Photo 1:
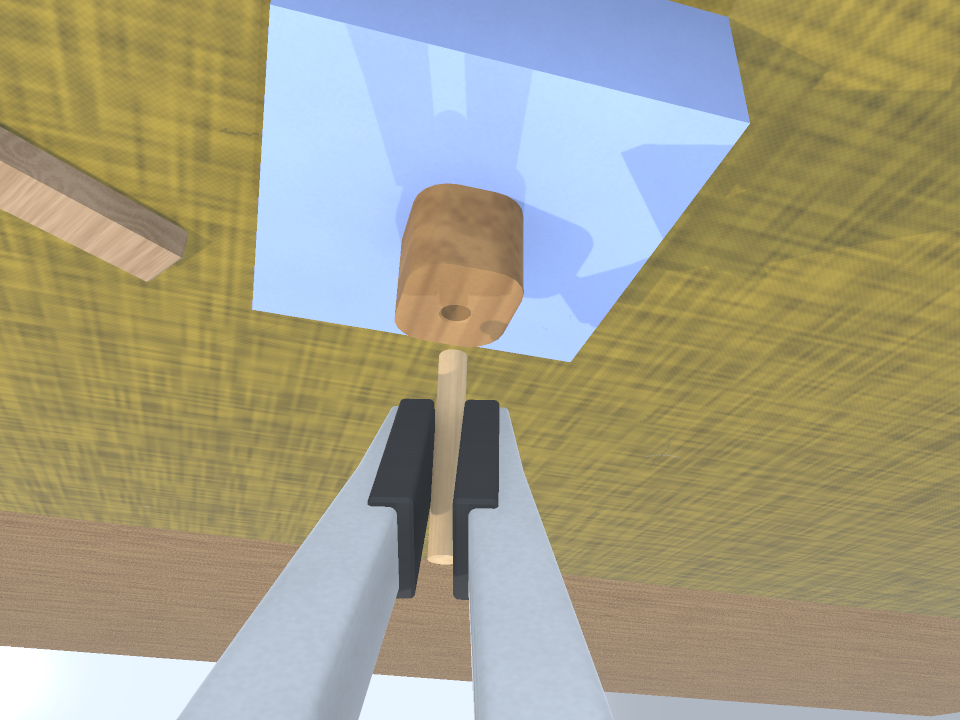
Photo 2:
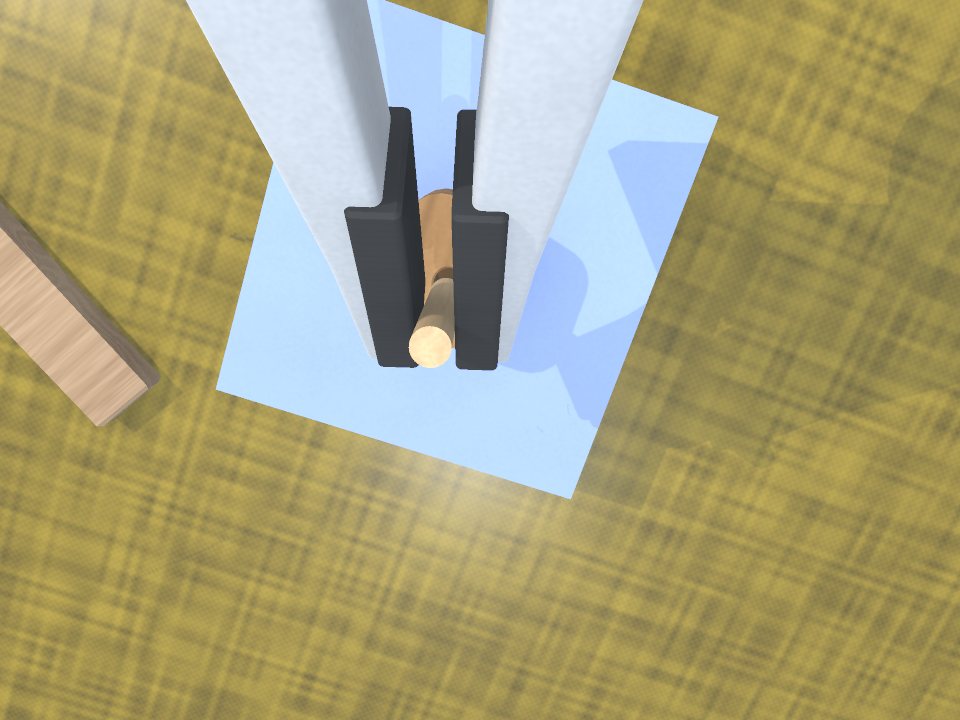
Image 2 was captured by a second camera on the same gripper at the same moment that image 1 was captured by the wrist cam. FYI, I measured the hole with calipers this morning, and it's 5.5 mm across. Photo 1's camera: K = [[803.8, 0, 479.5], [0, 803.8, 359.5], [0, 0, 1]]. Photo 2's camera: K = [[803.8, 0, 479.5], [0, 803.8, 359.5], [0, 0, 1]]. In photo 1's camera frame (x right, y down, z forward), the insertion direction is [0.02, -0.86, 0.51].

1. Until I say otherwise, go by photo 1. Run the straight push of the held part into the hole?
Yes. It's lined up and straight, so slide it straight in.
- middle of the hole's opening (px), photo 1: [455, 314]
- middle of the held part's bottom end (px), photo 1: [453, 356]
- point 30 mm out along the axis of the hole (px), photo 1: [448, 466]
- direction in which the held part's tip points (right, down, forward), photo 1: [0.02, -0.86, 0.51]
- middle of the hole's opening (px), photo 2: [449, 284]
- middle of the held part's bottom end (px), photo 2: [446, 293]
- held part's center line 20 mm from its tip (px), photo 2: [438, 318]
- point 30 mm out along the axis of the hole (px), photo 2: [439, 319]
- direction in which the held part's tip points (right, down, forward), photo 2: [0.01, -0.25, 0.97]
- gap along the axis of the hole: 9.0 mm
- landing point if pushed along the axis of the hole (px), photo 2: [448, 284]
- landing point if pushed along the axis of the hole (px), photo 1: [455, 314]
